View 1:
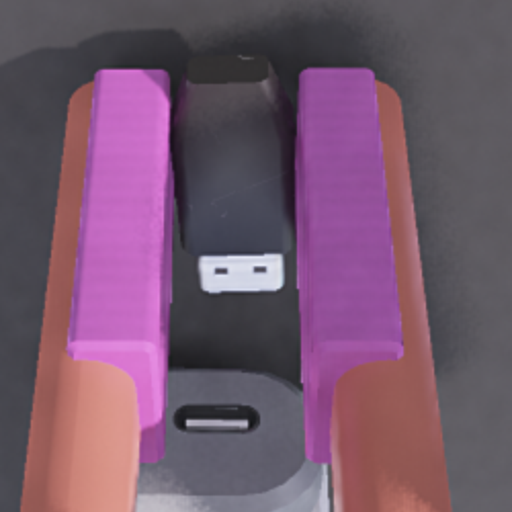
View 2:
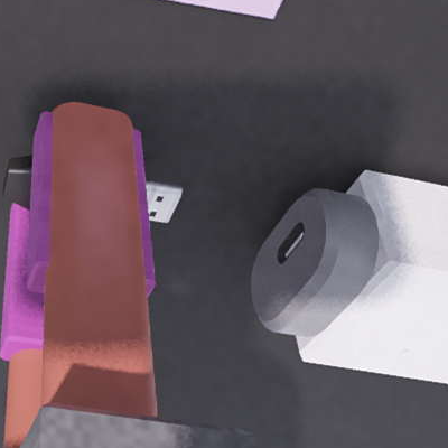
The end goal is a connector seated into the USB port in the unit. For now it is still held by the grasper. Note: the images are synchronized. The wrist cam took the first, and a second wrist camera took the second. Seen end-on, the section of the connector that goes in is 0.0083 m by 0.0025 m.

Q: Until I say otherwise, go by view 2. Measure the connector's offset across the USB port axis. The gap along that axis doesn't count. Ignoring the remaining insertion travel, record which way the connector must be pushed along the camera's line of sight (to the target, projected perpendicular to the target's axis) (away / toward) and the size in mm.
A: Away, 1 mm
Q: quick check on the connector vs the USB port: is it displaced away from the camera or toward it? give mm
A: toward the camera, 1 mm
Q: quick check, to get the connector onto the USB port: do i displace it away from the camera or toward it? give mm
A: away from the camera, 1 mm
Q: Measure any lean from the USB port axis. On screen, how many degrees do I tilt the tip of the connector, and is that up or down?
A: 2°, down
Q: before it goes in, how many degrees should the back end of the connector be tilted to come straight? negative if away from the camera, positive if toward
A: +2°
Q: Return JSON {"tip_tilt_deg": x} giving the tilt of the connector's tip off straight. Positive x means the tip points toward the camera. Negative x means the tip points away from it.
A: {"tip_tilt_deg": 2}
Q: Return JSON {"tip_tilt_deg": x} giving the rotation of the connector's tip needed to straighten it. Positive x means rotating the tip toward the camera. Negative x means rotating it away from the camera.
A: {"tip_tilt_deg": -2}
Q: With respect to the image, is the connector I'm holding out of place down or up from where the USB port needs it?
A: up
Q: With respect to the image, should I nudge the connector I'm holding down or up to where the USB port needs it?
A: down
